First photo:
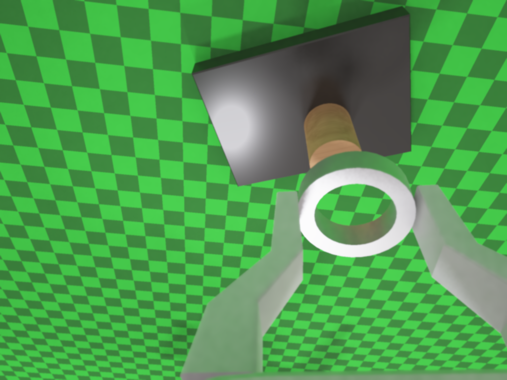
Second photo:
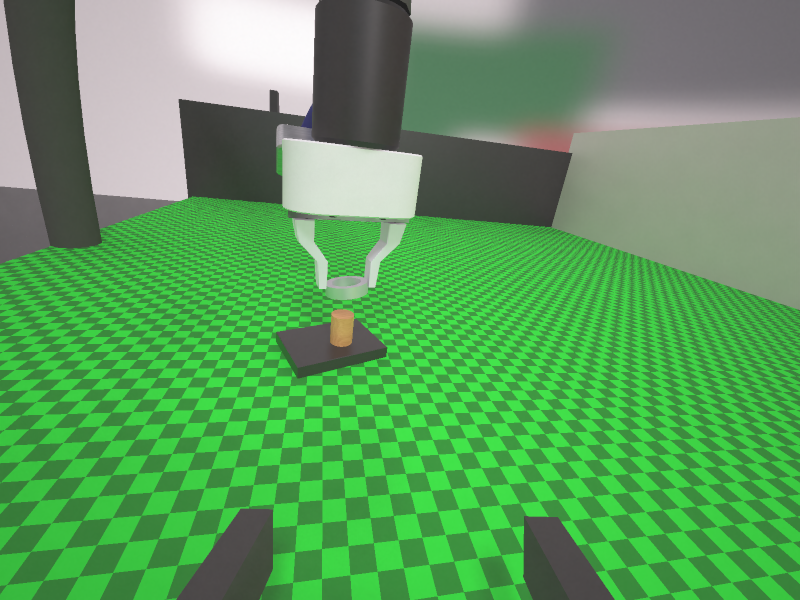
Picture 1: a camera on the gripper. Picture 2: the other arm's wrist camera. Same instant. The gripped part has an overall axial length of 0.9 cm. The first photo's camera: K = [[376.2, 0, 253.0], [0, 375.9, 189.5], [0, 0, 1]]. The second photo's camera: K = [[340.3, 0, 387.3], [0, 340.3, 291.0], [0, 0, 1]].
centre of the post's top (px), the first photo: (336, 162)
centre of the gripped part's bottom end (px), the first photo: (352, 197)
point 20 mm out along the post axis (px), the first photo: (346, 203)
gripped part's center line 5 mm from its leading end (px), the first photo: (353, 207)
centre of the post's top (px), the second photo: (342, 314)
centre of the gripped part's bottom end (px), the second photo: (347, 293)
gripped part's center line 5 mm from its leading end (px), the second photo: (346, 286)
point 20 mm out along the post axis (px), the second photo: (344, 290)
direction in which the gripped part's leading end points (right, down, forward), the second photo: [0.04, 0.95, 0.32]
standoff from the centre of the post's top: 17.6 mm
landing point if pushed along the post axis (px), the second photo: (345, 313)
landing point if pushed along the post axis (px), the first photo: (343, 161)

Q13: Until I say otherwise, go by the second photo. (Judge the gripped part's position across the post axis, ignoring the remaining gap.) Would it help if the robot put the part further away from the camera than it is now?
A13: No

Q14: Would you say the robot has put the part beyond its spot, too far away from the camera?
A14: Yes

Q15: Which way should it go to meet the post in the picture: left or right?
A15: Left

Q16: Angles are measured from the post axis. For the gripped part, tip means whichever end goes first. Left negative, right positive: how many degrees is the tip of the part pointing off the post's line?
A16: 8°

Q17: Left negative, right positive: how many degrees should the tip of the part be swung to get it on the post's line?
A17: -8°

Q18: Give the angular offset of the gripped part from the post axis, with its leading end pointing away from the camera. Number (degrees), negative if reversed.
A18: -3

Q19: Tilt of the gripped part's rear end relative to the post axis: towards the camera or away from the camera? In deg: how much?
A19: away, 3 degrees

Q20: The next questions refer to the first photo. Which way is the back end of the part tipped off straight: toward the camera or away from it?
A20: The back end is tipped toward the camera.

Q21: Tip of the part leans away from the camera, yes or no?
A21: Yes
